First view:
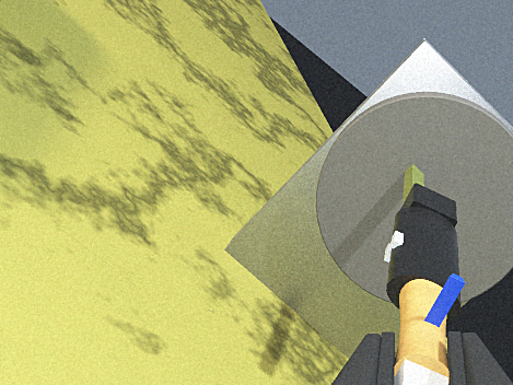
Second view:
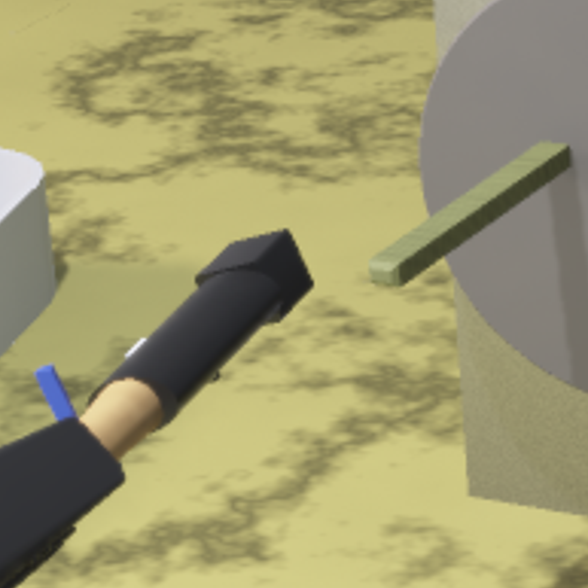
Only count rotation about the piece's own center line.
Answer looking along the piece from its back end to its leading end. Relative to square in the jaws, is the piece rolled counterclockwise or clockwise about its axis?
clockwise
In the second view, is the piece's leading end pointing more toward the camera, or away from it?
away
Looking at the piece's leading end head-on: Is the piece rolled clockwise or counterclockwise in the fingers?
counterclockwise
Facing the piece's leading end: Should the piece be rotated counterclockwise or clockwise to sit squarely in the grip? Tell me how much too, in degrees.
clockwise, 27°
